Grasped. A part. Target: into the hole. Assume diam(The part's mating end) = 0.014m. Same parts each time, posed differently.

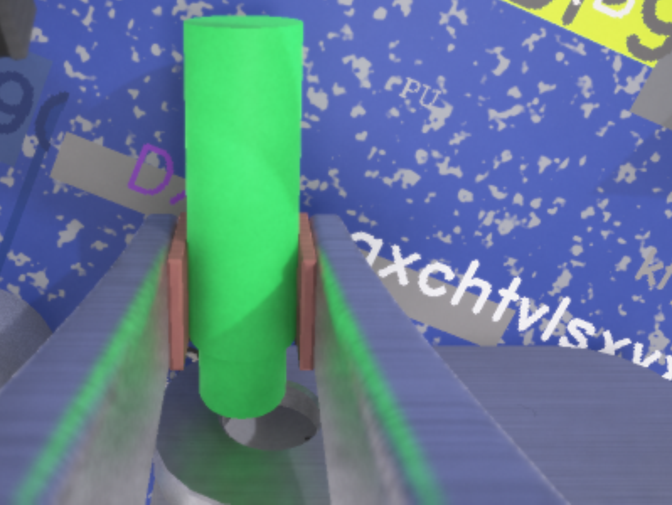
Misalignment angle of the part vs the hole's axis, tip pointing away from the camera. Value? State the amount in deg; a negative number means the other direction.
0.0
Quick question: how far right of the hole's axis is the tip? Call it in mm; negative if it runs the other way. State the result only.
-4.6

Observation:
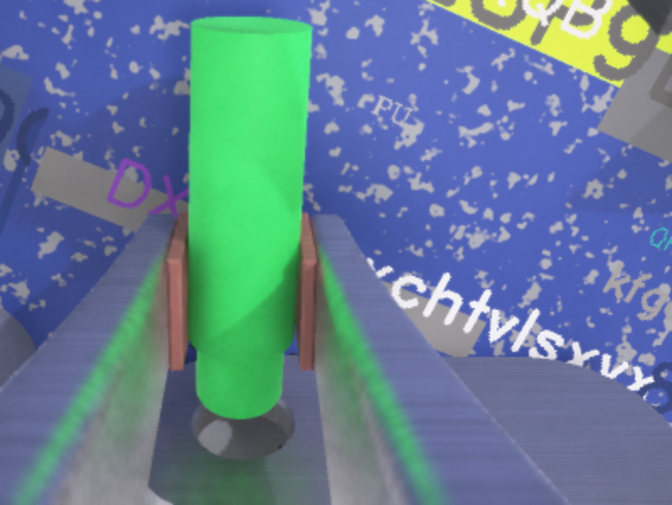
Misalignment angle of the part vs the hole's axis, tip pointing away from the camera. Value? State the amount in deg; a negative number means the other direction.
1.6
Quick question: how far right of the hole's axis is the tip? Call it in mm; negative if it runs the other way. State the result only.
-0.7
